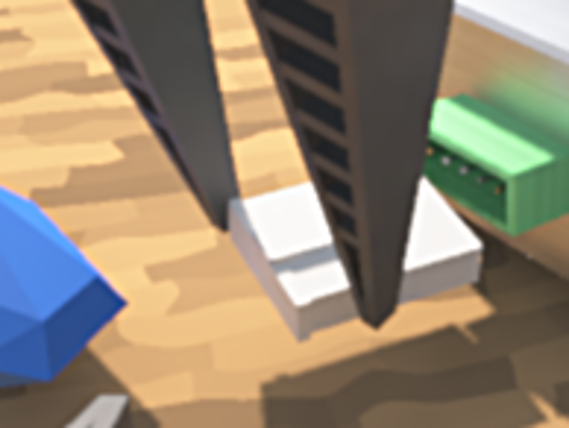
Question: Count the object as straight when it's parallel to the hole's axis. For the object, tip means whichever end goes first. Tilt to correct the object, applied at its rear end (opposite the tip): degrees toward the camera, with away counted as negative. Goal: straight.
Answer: 7°
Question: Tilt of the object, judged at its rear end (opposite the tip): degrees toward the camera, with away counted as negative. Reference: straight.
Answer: -7°
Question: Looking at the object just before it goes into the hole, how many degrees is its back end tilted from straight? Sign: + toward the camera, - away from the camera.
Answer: -7°
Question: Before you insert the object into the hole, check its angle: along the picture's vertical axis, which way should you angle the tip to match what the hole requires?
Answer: Up
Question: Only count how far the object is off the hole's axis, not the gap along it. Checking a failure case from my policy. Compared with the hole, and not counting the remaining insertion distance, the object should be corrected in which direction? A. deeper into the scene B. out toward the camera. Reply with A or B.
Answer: B
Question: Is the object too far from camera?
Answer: Yes
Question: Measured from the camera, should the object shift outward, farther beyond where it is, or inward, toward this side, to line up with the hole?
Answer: Inward
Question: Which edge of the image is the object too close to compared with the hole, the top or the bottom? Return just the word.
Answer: bottom
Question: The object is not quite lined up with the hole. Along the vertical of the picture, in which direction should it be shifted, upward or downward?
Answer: Upward
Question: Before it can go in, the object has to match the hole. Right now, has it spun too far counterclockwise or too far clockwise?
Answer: clockwise
